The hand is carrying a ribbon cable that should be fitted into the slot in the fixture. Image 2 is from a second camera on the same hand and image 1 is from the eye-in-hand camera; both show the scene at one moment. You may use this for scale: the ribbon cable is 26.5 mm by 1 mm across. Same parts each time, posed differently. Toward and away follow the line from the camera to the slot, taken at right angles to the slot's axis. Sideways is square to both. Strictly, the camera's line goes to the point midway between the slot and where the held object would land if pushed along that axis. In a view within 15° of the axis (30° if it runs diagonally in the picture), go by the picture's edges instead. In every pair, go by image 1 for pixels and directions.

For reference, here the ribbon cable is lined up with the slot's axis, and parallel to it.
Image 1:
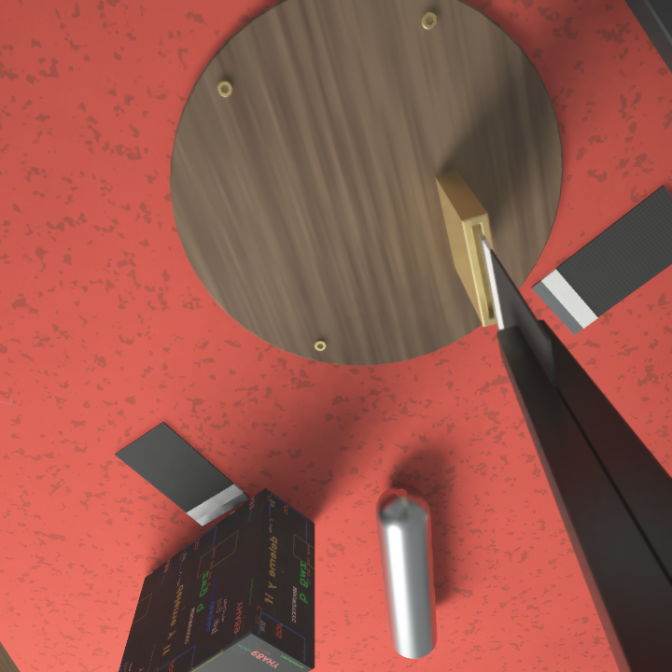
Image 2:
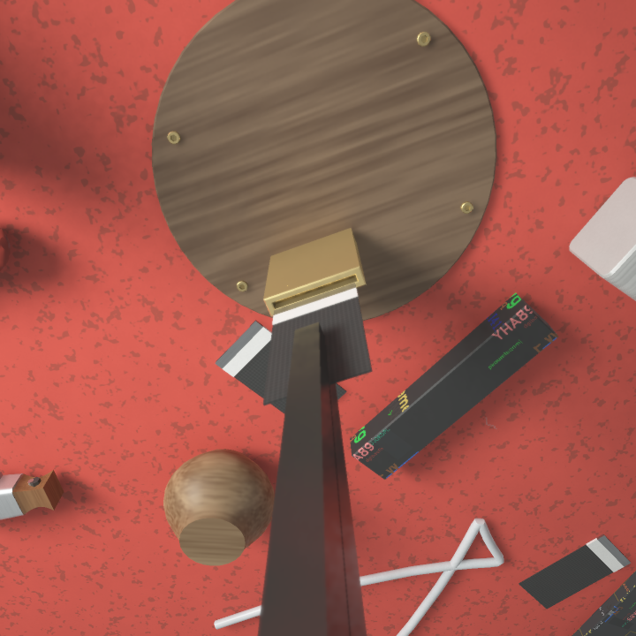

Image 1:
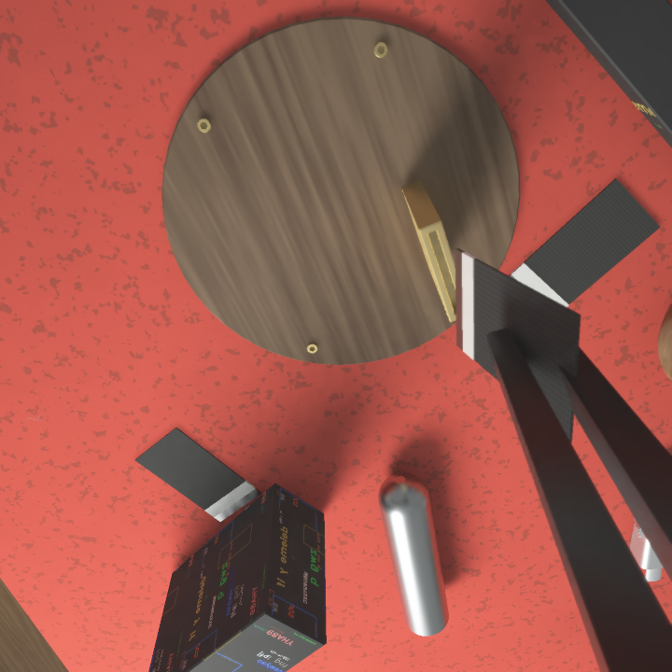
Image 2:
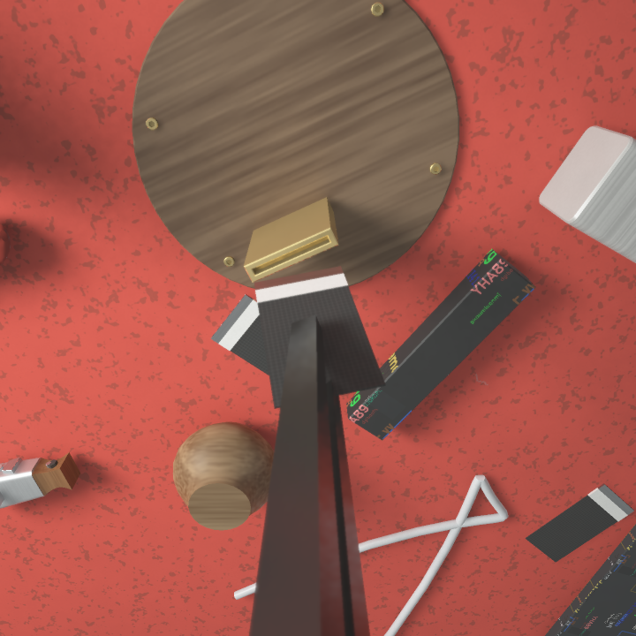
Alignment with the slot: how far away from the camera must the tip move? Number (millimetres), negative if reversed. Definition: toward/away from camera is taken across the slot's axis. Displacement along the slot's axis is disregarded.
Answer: 3.0
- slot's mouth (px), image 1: (446, 274)
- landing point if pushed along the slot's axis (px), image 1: (443, 265)

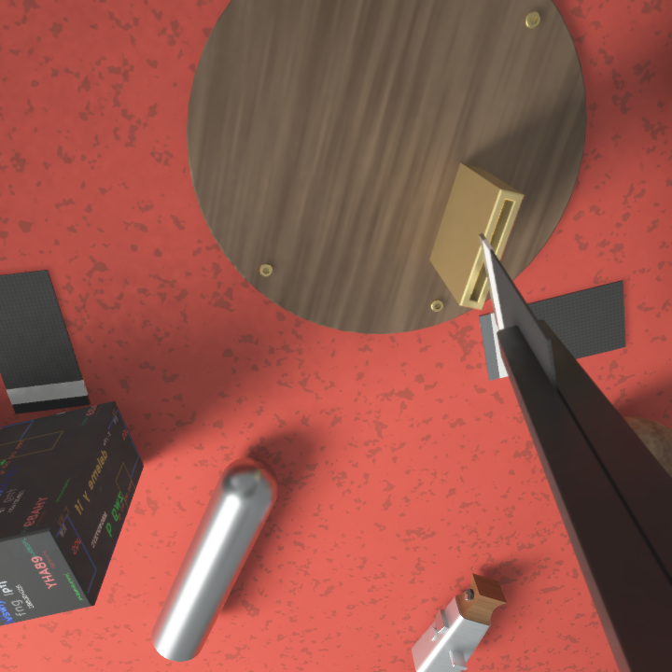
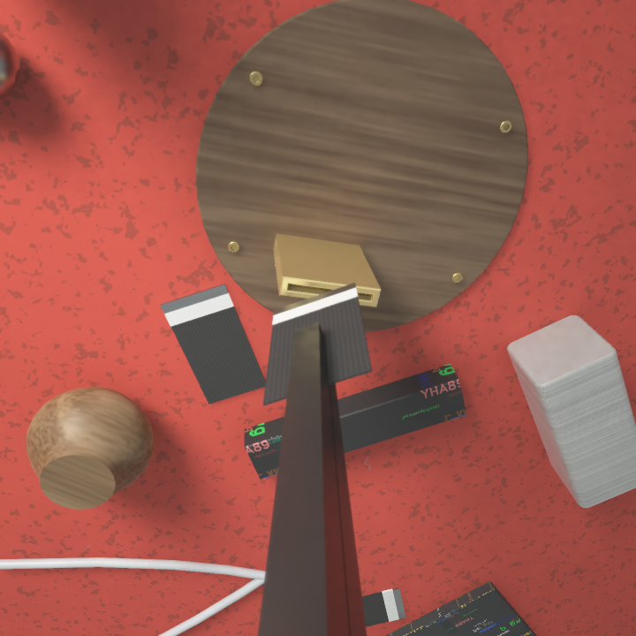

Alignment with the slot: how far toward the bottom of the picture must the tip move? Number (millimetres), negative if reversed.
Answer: -5.6
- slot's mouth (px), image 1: (491, 252)
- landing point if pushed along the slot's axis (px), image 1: (483, 273)
